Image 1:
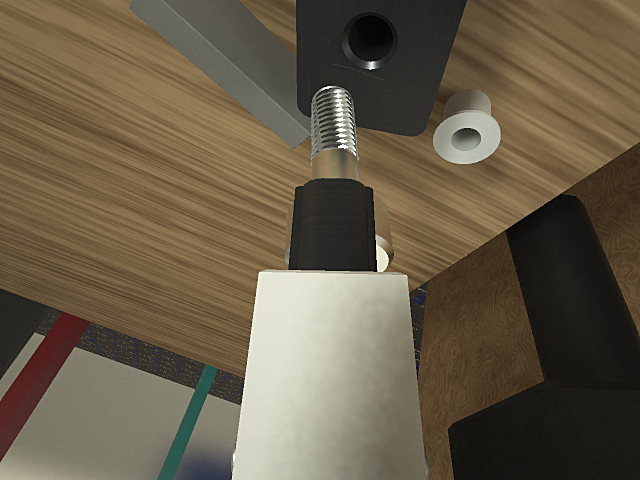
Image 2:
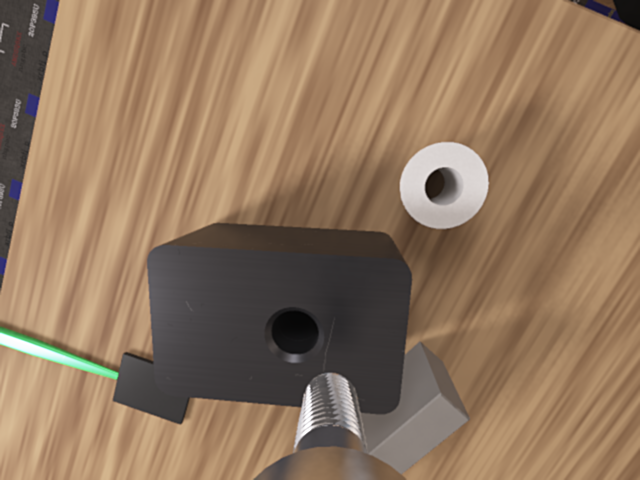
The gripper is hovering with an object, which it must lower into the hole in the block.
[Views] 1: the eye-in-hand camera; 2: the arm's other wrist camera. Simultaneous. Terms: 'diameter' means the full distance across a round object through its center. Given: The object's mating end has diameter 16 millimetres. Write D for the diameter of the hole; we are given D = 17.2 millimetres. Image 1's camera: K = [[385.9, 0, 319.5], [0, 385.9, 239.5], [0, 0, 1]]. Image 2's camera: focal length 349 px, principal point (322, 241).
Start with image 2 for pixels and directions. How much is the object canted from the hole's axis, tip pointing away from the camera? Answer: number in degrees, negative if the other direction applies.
+15

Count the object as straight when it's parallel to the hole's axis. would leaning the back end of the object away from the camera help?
yes

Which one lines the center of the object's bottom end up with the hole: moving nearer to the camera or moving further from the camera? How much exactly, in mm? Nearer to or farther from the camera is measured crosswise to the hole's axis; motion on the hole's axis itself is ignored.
6.6 mm nearer

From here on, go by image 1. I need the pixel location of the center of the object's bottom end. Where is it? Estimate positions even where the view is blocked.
(332, 102)

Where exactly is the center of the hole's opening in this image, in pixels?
(369, 42)

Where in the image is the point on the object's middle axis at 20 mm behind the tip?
(333, 139)

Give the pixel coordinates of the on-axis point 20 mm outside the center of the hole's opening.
(359, 70)

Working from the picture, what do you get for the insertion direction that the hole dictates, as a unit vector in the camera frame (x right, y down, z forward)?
[0.24, -0.78, 0.57]

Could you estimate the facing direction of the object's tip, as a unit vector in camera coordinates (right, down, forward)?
[-0.01, -0.84, 0.55]

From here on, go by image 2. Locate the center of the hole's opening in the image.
(294, 335)

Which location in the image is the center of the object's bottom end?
(330, 398)

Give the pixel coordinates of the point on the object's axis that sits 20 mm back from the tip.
(330, 432)

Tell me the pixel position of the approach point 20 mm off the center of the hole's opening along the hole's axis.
(283, 367)

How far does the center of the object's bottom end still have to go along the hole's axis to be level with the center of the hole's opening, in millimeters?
20.4 mm

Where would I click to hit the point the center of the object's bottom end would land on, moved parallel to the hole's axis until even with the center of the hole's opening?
(333, 361)

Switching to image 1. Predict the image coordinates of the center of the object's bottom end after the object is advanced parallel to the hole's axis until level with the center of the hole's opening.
(343, 73)

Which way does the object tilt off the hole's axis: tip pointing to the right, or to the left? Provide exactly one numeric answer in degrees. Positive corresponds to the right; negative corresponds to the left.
-15

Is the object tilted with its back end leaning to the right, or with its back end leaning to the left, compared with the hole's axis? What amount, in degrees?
15° right
